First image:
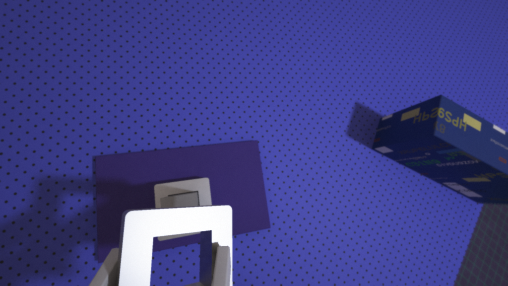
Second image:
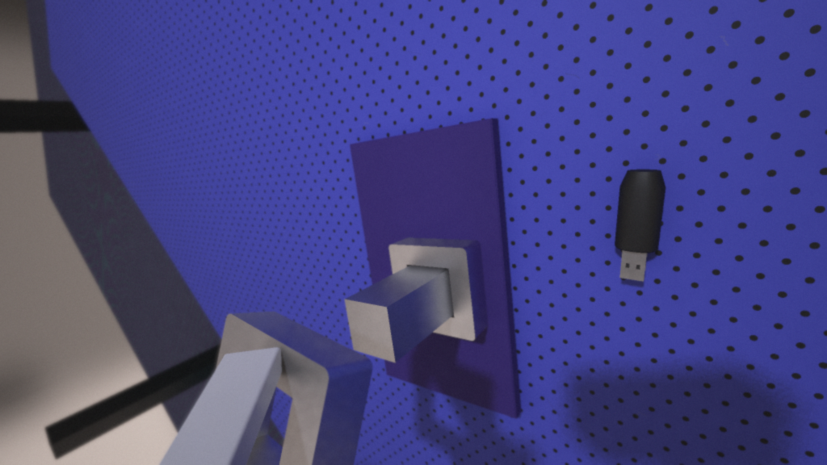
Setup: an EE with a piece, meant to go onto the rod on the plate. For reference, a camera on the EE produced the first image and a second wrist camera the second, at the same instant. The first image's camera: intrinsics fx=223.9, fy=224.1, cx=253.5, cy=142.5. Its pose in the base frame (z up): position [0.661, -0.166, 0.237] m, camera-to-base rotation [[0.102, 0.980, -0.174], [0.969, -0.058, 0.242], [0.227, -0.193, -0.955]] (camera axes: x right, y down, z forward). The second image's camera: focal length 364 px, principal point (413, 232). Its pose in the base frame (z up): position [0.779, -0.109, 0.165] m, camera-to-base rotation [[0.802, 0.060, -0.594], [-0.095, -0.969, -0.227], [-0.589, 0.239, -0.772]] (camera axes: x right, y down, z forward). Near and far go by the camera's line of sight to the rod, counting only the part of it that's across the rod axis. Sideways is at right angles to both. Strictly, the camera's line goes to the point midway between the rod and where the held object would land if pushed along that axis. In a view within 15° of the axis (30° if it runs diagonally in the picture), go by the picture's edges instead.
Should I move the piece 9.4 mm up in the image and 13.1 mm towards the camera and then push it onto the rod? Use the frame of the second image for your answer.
Not yet. That move goes the wrong way. Swing the piece's back end 17° down in the image and 13° away from the camera, pivoting on its leading end. Turn it 8° counterclockwise, as seen from its back end. Move the piece 9.4 mm up in the image and 13.1 mm away from the camera. Then slide it straight on.
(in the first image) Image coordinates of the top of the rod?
(180, 213)
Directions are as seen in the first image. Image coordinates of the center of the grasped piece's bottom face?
(174, 258)
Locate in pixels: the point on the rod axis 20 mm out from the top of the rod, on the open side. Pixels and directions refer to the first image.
(177, 216)
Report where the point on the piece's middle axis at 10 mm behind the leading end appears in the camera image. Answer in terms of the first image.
(180, 262)
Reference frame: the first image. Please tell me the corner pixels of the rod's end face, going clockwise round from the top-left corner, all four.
(160, 198), (196, 192), (199, 227), (162, 234)
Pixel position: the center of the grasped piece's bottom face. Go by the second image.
(300, 411)
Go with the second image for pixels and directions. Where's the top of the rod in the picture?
(369, 329)
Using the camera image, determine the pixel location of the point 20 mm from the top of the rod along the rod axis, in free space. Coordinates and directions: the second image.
(332, 353)
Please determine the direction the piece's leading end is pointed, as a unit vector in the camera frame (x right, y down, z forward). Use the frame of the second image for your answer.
[0.58, 0.13, 0.80]
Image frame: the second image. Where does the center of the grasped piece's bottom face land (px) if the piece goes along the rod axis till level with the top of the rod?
(399, 337)
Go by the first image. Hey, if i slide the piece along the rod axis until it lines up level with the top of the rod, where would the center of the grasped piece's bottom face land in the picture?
(181, 237)
